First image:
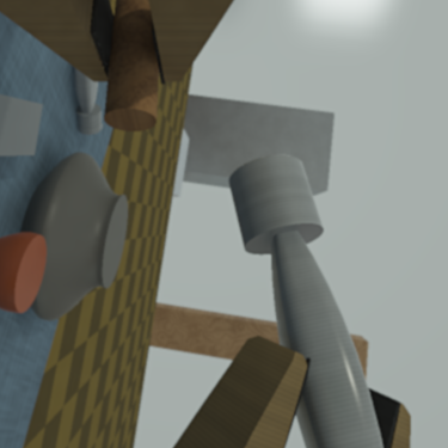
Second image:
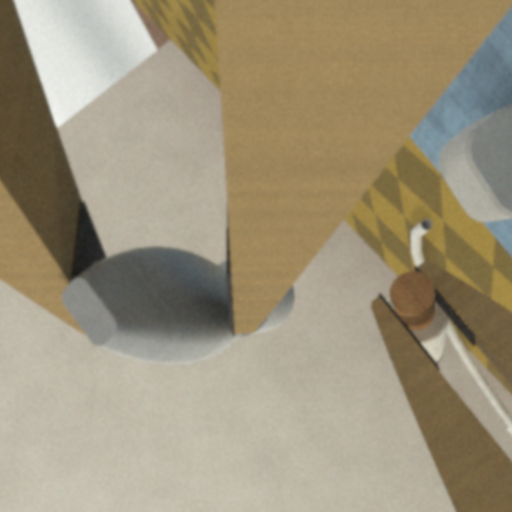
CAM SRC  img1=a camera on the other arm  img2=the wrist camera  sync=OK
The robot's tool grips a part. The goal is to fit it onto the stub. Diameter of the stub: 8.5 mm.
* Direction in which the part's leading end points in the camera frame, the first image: [-0.19, -0.81, 0.55]
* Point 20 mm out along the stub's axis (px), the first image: [121, 245]
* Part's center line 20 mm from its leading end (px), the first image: [294, 278]
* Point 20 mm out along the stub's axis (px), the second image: [407, 273]
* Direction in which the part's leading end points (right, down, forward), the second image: [0.37, -0.11, 0.92]
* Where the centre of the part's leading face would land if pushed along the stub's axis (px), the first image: [264, 161]
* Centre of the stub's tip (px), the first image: [130, 120]
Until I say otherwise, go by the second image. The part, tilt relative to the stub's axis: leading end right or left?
Right
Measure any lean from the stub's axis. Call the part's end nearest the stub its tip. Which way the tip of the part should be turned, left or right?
It should be turned to the left.
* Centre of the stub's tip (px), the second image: [411, 292]
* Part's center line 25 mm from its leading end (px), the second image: [209, 300]
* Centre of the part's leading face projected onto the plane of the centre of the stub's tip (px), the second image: [264, 297]
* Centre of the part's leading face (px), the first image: [265, 172]
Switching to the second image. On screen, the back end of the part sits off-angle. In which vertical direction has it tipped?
Down
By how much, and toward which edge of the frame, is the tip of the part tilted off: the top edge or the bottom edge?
11° toward the top edge
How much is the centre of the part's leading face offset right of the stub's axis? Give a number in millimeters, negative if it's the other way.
-29.6
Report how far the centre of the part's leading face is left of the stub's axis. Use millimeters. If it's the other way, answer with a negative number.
29.6
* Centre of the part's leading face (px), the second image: [261, 295]
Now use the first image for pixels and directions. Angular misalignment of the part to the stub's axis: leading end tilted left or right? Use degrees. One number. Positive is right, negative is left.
-11
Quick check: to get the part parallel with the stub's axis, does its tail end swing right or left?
Left
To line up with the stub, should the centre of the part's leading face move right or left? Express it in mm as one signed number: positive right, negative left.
-23.6
